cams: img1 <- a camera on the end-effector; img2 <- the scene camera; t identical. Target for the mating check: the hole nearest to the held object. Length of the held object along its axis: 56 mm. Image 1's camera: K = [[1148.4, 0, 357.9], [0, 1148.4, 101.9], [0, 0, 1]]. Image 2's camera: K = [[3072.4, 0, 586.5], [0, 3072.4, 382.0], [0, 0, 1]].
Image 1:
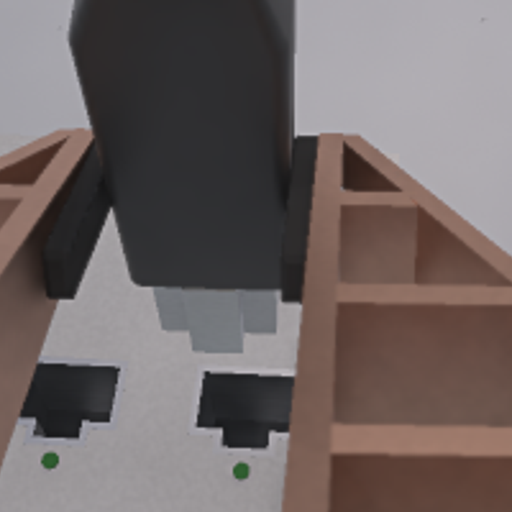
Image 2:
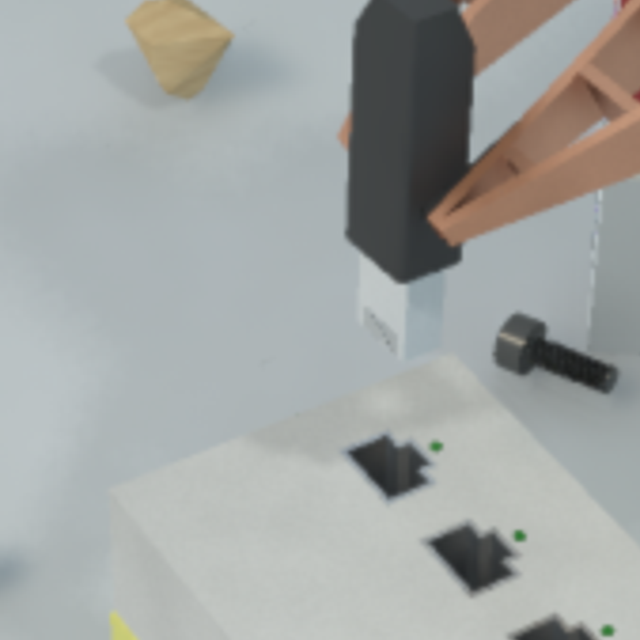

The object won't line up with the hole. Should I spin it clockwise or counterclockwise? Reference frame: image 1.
Spin it 2° clockwise.
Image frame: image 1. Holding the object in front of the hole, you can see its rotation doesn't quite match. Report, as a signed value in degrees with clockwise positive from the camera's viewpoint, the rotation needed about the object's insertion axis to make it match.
+2 degrees
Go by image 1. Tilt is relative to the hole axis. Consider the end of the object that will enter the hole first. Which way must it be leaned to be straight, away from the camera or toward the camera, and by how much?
Toward the camera, 3°
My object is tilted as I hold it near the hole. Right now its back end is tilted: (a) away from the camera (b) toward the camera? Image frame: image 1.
b
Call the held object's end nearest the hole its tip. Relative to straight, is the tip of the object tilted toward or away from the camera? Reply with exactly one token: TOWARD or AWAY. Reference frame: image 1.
AWAY
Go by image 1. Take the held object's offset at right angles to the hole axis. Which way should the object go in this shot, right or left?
It should go right.
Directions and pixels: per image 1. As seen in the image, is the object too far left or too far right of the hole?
Too far left
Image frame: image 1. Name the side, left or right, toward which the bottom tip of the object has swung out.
left
